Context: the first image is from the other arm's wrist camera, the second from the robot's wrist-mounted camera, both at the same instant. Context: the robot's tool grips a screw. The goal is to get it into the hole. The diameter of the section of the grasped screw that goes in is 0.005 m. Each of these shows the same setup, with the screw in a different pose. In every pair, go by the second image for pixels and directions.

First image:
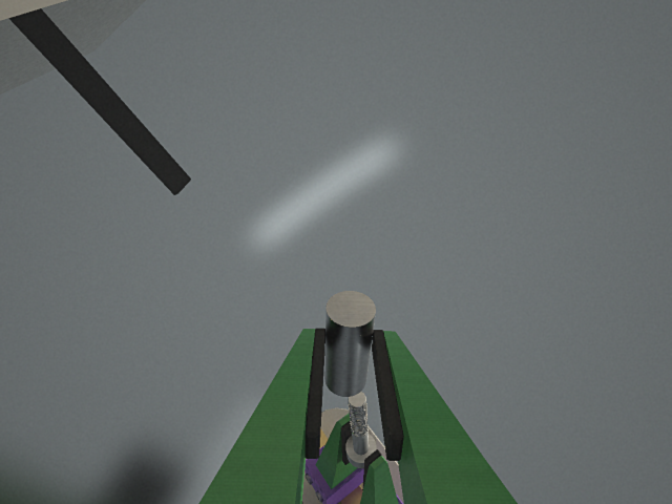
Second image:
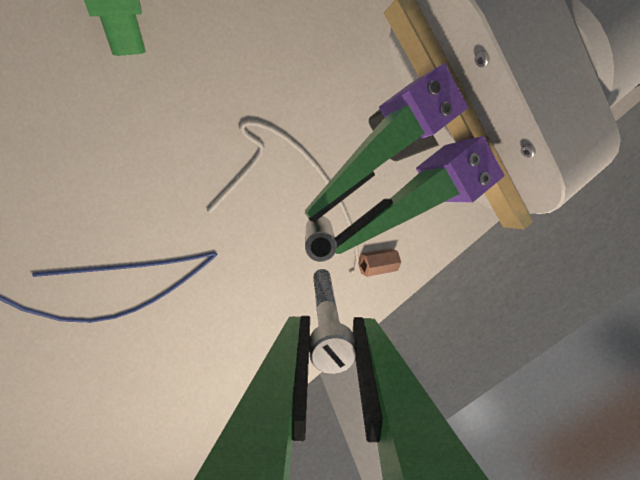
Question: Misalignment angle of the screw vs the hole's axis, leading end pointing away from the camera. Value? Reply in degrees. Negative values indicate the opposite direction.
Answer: -6

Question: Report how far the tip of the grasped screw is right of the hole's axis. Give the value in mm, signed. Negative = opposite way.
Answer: -0.6

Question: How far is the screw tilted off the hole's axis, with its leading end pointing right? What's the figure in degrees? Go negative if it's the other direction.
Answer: -1

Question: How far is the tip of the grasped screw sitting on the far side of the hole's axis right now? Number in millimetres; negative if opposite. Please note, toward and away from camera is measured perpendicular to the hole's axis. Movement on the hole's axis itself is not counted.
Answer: 4.5
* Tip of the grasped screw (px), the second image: (321, 276)
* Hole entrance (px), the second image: (320, 247)
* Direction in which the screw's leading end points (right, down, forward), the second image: [-0.07, -0.39, 0.92]
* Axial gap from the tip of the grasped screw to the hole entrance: 12.7 mm

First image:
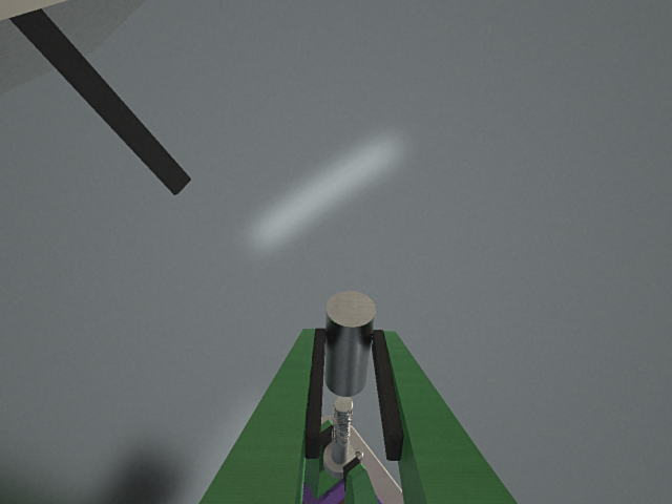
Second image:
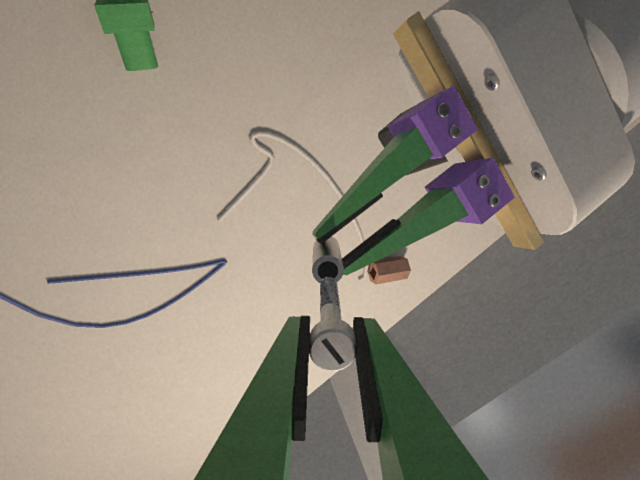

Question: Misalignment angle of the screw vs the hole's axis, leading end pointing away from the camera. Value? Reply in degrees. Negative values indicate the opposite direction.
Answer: 0

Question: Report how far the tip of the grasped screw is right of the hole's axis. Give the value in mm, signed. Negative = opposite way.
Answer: 0.0

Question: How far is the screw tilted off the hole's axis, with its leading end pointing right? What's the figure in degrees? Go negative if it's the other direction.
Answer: 0

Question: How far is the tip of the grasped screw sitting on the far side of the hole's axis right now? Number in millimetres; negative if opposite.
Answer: 0.0
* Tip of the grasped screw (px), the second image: (328, 284)
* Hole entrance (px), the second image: (327, 271)
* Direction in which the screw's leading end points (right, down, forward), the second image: [-0.01, -0.28, 0.96]
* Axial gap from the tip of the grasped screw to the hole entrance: 10.6 mm

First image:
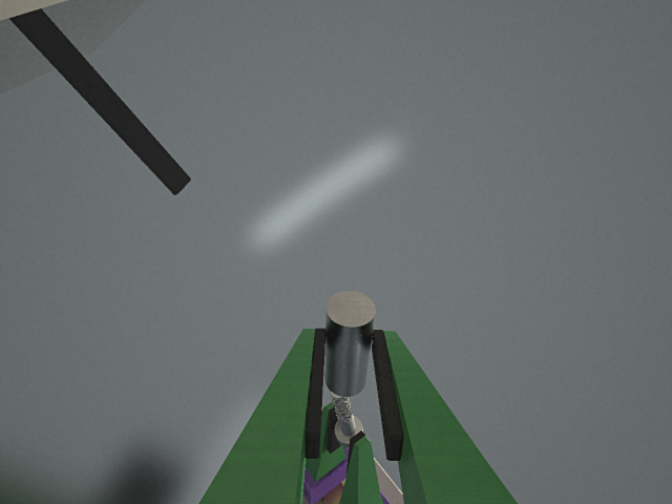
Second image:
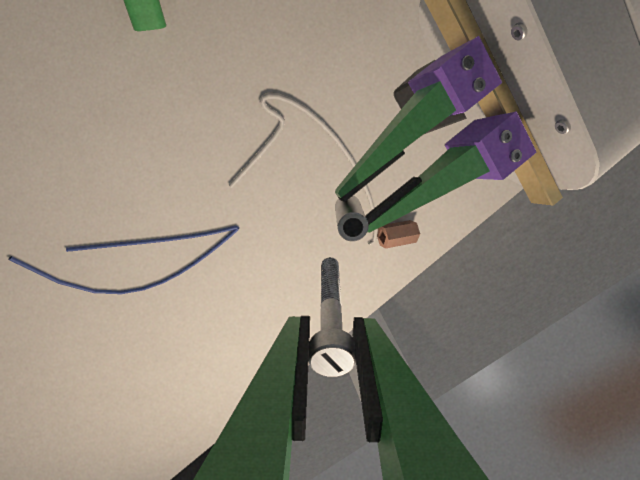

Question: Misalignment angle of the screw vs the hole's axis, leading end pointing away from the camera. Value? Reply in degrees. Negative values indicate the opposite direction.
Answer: -11

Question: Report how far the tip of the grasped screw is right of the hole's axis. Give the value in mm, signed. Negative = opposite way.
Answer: -8.3

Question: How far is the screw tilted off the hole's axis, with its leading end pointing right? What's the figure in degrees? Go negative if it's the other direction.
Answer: 2

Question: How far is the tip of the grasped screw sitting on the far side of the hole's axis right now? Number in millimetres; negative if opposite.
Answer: 3.0
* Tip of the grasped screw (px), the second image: (330, 264)
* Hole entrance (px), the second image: (353, 227)
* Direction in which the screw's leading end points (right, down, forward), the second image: [0.00, -0.54, 0.84]
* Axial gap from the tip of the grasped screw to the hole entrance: 18.6 mm
